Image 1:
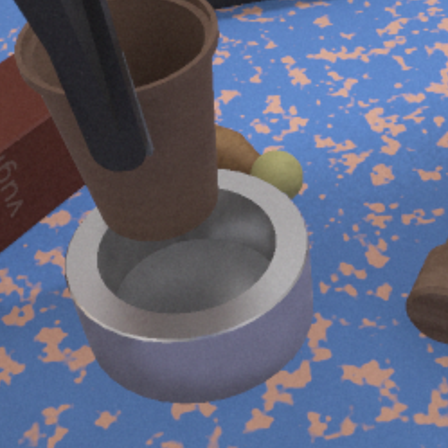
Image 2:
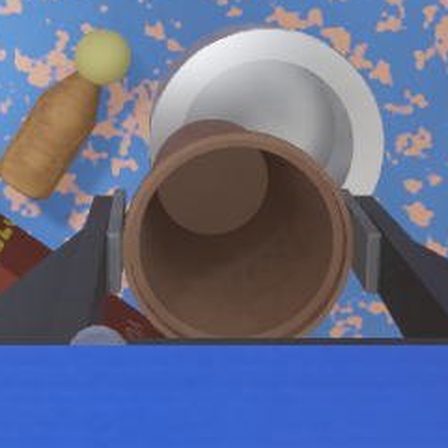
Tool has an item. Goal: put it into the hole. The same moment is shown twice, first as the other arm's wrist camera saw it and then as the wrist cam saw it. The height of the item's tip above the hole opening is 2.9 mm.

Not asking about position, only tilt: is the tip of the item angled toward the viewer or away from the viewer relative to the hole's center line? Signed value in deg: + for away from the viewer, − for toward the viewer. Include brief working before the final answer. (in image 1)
If it were straight, the item would be seen about 50° from end-on
It's seen about 48° from end-on
Its rear end leans 50 - 48 = 2° toward the viewer, so its tip points away from the viewer
Answer: +2

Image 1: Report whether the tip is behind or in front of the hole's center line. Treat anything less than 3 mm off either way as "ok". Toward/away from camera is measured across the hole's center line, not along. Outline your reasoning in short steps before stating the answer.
Image 1: tip at [159, 198], hole at [186, 245]
Image 2: tip at [211, 178], hole at [266, 146]
Let g be the gap along the axis, d the offset away from image 1's camera, and s the offset to the right in image 1
s ≈ -3.3 mm
In image 1 it looks 10.8 mm out along the axis: 0.73 g + 0.69 d + 0.01 s = 10.8
In image 2 it looks -13.0 mm across the axis (right is positive): -0.94 d + 0.35 s = -13.0
Solving: g = 2.9 mm, d = 12.6 mm
Answer: behind
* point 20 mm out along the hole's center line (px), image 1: [169, 168]
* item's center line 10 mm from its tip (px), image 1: [149, 161]
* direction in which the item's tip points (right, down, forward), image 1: [0.06, 0.63, 0.77]
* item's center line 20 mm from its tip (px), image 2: [223, 208]
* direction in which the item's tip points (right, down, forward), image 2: [-0.03, -0.08, 1.00]
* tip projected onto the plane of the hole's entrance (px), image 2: [210, 174]
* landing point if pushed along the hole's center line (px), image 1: [161, 208]

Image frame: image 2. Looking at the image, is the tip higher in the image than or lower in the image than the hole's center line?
lower
